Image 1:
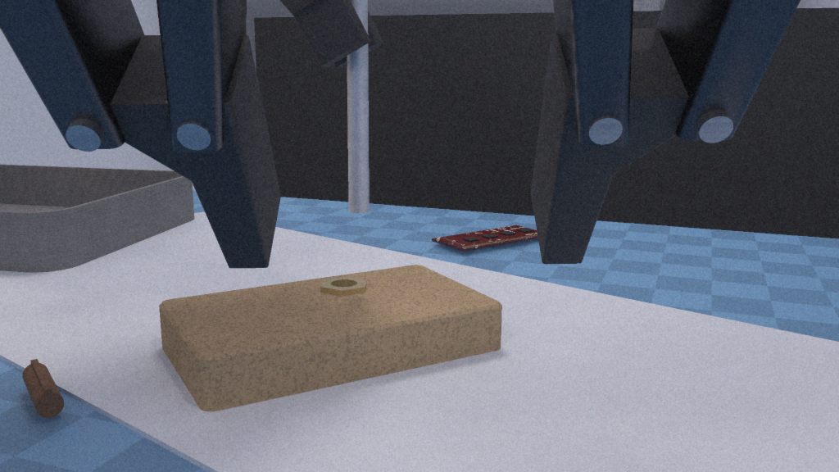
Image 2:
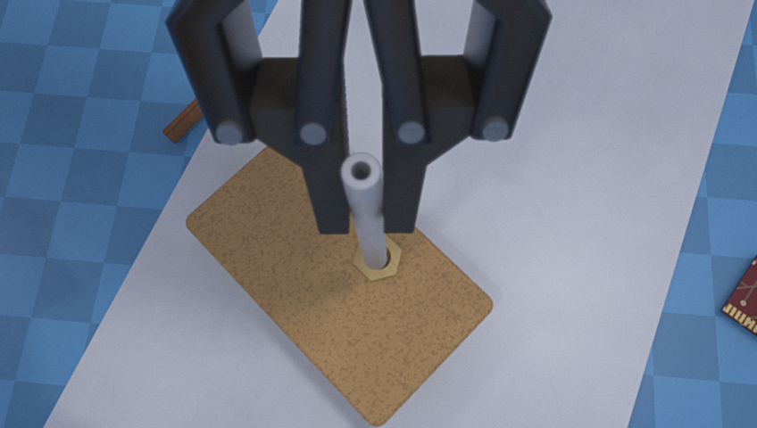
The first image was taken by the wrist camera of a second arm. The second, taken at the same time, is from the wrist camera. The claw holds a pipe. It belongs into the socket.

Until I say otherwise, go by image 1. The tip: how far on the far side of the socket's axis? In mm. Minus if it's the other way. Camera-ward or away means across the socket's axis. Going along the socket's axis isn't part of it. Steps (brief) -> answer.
Tip at [358, 211], socket at [343, 283]
Gap along the axis ≈ 28.0 mm
Pushed straight in, it lands at [359, 284]
Its miss has a component of 1.7 px closer to the camera
Scale that way ≈ 0.76 px/mm
Offset = 1.7 / 0.76 = 2.2 mm
Answer: -2.2
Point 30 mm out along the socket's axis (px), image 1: [342, 204]
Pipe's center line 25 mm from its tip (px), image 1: [358, 142]
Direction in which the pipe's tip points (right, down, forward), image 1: [-0.01, 0.97, 0.23]
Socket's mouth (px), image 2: [377, 256]
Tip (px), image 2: [375, 258]
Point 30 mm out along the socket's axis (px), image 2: [375, 237]
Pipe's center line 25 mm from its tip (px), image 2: [372, 241]
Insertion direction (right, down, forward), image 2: [0.02, 0.27, 0.96]
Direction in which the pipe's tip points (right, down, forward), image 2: [0.03, 0.27, 0.96]
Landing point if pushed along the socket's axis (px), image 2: [377, 273]
